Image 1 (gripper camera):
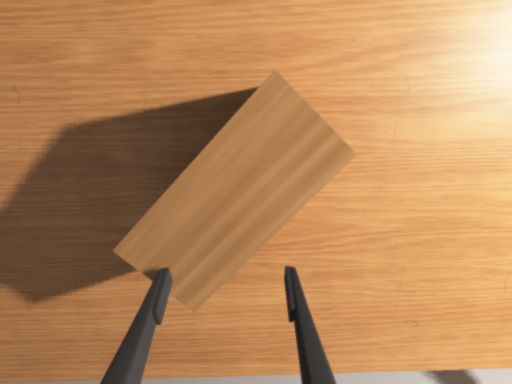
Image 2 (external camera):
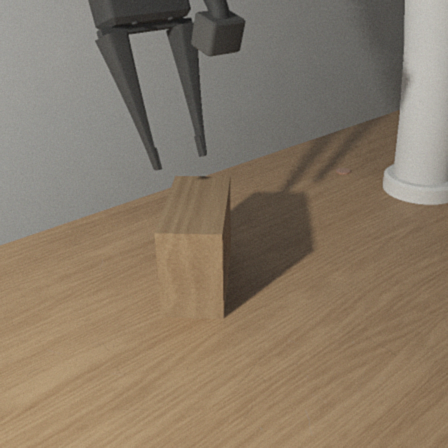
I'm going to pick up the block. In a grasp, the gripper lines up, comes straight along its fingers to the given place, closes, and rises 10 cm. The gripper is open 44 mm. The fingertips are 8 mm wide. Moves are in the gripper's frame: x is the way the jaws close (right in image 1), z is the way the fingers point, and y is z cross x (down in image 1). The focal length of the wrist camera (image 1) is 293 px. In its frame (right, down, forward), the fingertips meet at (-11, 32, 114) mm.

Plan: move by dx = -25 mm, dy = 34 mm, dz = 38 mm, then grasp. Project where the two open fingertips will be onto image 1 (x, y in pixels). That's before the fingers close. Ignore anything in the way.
(151, 259) and (230, 258)

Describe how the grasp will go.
A finger hits the block on the way in.

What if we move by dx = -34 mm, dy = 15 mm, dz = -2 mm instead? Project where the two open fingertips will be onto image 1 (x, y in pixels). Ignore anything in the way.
(94, 303) and (200, 301)

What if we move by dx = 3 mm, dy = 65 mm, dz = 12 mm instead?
(202, 334) and (282, 332)
